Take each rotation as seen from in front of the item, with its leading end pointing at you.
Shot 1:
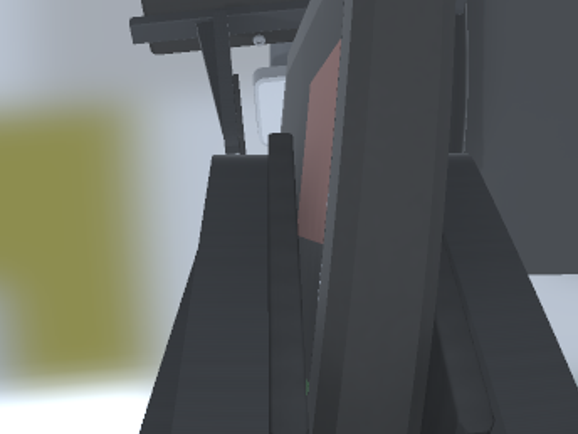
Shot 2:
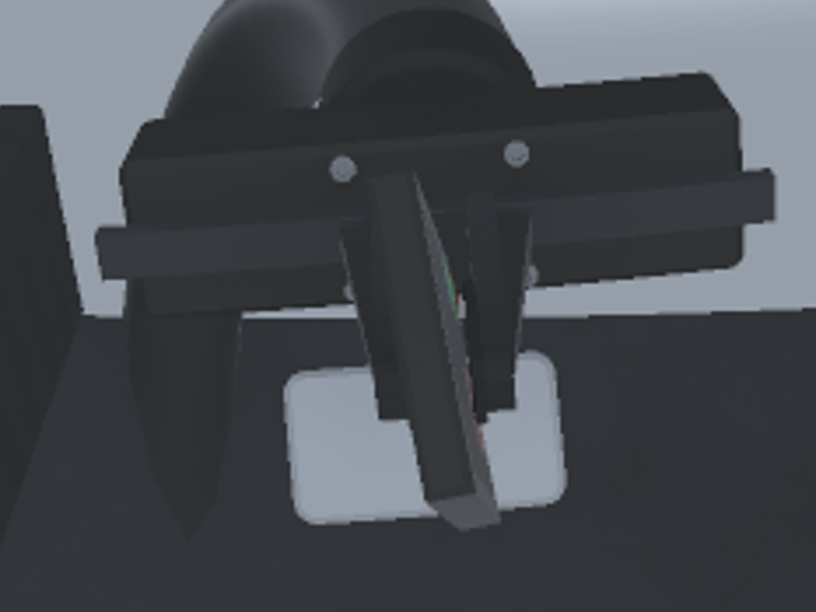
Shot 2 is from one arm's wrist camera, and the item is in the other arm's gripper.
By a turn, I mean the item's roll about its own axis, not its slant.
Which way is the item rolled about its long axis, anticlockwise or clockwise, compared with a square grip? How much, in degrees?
6° anticlockwise
